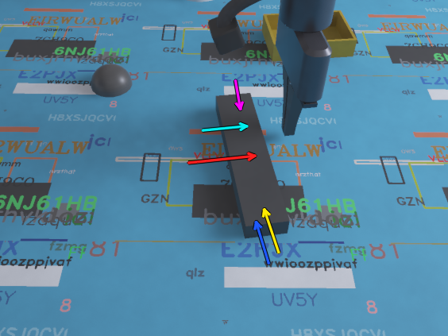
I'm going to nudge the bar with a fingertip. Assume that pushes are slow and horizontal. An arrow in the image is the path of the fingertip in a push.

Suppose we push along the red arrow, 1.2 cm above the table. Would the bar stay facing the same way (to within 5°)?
Yes.
